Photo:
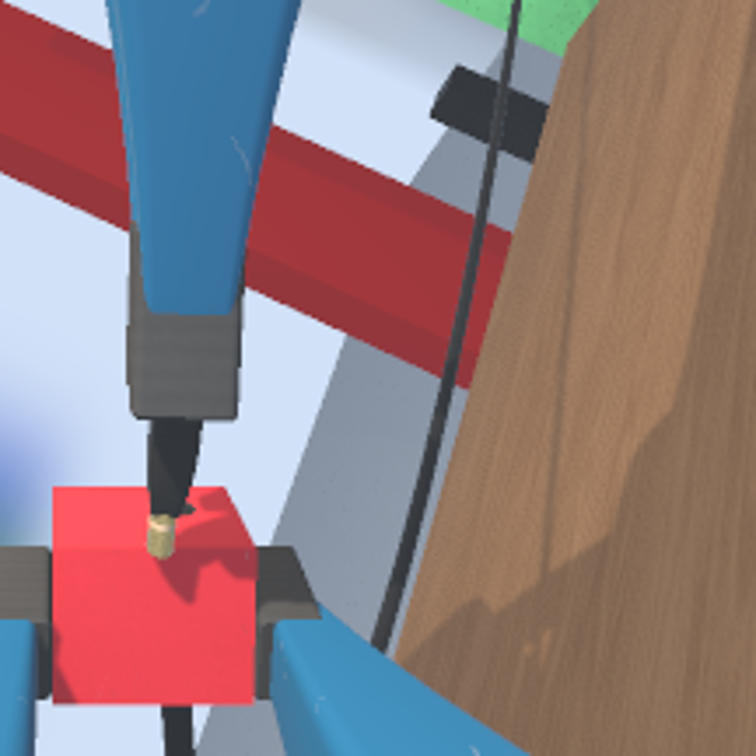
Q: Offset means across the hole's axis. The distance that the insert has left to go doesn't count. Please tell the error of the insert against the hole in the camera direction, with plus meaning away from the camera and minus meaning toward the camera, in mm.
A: -19 mm

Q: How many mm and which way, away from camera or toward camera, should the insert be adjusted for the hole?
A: 19 mm away from the camera.

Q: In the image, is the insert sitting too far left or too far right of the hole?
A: Left

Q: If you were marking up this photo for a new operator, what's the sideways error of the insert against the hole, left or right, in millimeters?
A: Left, 2 mm

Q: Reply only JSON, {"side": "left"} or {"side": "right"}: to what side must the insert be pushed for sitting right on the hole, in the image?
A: {"side": "right"}

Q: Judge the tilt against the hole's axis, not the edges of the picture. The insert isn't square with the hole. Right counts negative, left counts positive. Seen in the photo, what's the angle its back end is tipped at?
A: -6°

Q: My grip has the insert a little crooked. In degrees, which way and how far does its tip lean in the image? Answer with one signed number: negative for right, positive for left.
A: 6°

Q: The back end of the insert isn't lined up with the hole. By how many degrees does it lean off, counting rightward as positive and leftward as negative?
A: +6°
